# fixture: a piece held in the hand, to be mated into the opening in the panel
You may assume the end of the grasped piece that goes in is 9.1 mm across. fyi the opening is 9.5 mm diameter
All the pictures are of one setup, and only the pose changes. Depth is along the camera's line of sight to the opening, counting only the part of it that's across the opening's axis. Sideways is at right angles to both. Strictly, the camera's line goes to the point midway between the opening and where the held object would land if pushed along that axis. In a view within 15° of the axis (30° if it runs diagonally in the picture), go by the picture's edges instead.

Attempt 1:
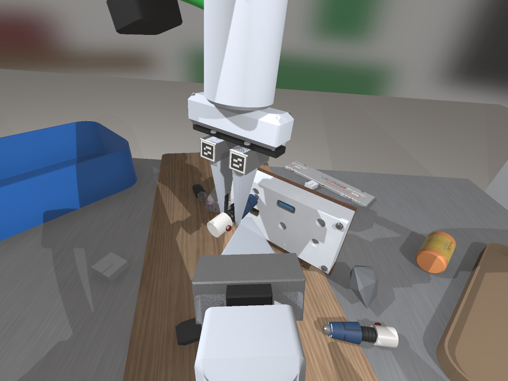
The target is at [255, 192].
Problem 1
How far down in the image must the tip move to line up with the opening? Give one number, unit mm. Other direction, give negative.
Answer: -4.6
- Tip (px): [256, 196]
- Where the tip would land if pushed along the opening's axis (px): [256, 196]
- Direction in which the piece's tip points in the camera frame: [0.64, -0.48, 0.59]

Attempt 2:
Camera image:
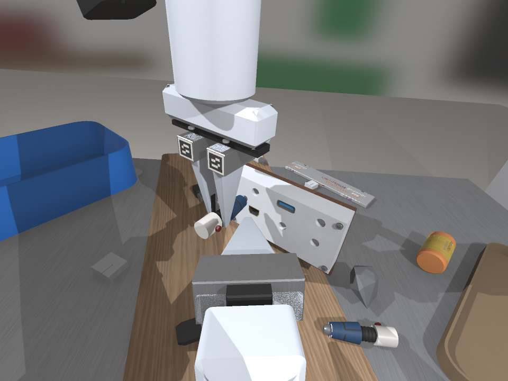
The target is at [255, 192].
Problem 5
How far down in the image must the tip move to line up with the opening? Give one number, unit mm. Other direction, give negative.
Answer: 1.5
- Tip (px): [245, 198]
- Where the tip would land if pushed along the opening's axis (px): [254, 191]
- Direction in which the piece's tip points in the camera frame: [0.56, -0.42, 0.71]

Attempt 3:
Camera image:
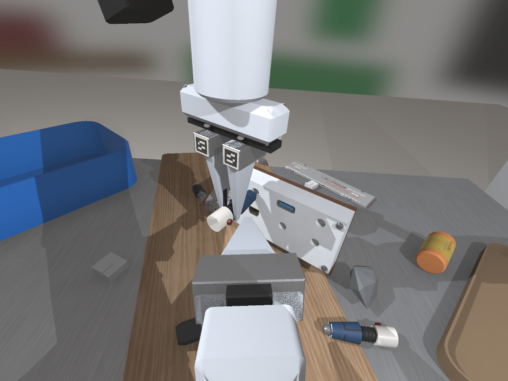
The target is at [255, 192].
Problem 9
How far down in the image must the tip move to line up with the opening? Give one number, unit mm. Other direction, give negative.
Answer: 0.0
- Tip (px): [254, 192]
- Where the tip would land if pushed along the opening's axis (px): [255, 192]
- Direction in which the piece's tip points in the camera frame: [0.59, -0.44, 0.68]

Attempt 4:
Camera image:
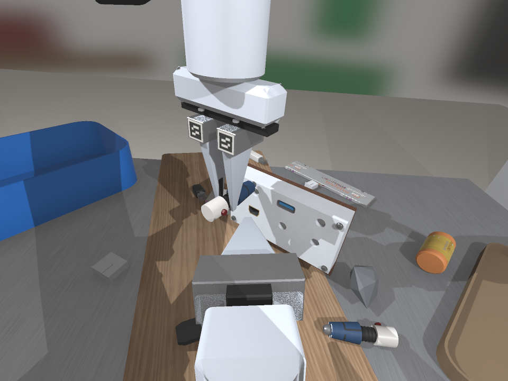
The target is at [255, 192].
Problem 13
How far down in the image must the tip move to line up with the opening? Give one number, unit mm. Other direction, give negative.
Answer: 8.0
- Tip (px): [254, 183]
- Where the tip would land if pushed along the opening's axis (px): [256, 182]
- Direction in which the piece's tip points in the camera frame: [0.64, -0.43, 0.64]

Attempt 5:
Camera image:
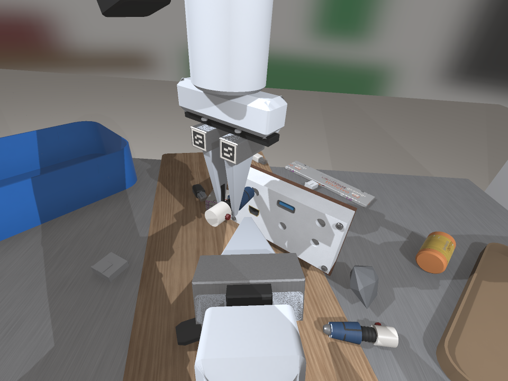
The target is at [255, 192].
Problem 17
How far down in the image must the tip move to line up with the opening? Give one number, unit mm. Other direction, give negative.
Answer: 3.9
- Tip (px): [252, 189]
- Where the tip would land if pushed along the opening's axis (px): [253, 189]
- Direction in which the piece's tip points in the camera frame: [0.57, -0.41, 0.71]

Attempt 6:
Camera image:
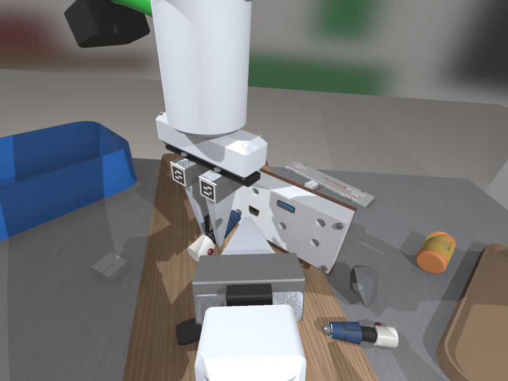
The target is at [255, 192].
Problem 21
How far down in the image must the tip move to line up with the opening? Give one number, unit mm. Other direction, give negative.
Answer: -6.0
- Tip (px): [239, 211]
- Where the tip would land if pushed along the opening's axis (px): [255, 199]
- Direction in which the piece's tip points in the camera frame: [0.59, -0.56, 0.58]

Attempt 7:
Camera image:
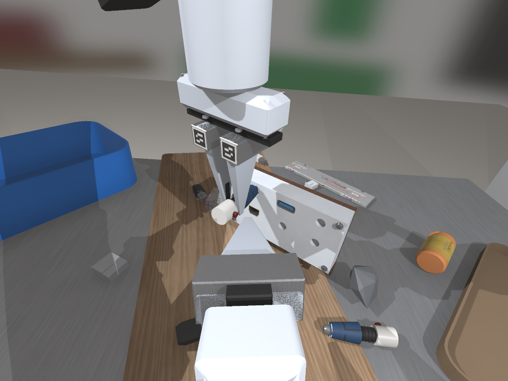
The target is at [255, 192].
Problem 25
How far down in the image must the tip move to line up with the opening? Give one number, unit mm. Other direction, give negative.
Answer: 3.4
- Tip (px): [255, 188]
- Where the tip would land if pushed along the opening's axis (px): [255, 187]
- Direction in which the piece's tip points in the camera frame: [0.50, -0.40, 0.76]

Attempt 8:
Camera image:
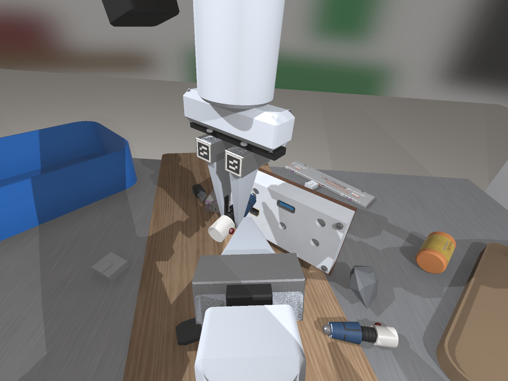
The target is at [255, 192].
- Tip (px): [253, 195]
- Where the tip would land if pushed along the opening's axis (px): [258, 192]
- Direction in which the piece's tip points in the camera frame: [0.53, -0.54, 0.65]
